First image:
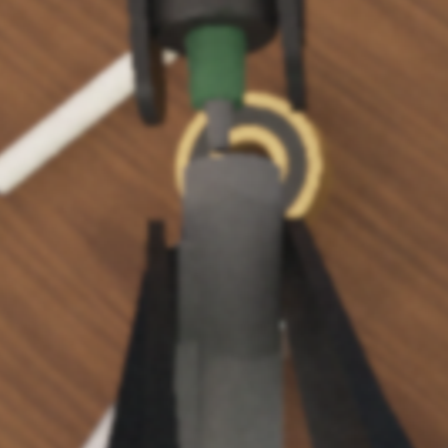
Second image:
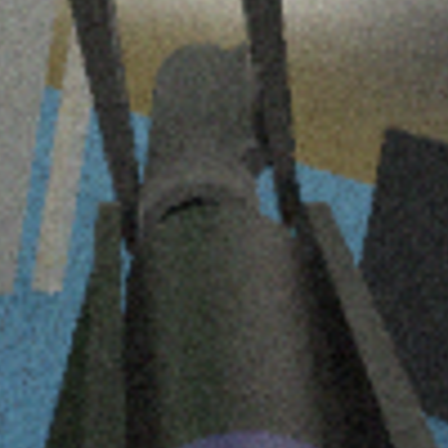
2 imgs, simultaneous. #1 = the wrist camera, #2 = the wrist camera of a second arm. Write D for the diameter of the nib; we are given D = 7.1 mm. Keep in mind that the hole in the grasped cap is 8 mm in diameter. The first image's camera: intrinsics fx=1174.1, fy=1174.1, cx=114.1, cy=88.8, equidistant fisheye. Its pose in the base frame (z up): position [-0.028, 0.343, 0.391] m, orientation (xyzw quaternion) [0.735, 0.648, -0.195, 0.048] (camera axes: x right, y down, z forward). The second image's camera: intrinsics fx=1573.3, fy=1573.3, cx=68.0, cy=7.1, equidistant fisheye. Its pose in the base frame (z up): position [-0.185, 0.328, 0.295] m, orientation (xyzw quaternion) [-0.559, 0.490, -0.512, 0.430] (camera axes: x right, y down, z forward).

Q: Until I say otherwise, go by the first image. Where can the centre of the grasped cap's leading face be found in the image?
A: (232, 167)
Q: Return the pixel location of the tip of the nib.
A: (220, 150)
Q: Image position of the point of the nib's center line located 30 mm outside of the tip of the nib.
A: (227, 416)
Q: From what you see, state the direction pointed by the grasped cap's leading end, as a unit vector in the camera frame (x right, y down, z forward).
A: [0.03, -0.95, 0.32]
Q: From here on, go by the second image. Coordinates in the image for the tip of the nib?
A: (212, 223)
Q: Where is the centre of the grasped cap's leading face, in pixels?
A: (198, 239)
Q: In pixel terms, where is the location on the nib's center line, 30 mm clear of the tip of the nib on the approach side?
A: (201, 117)
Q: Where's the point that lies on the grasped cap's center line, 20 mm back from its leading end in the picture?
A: (200, 167)
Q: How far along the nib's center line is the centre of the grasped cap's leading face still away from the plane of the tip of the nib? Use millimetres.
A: 1.4 mm
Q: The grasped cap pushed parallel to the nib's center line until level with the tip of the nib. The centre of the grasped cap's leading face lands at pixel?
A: (199, 245)
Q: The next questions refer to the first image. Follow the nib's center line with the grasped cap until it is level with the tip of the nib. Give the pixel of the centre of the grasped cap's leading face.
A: (231, 155)
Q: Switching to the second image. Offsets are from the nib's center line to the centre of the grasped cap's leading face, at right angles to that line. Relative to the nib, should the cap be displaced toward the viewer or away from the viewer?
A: Toward the viewer
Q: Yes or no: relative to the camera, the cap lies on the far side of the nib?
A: Yes
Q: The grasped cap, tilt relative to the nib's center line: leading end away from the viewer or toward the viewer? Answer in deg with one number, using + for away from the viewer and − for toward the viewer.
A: -1
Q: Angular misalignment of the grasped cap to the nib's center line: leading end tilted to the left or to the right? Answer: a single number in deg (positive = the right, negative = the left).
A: -2
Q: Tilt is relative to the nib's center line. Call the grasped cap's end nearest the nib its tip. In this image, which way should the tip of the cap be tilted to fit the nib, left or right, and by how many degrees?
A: Right, 2 degrees
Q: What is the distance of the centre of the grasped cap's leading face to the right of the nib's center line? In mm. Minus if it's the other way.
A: -1.3
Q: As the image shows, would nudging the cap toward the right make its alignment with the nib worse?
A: No
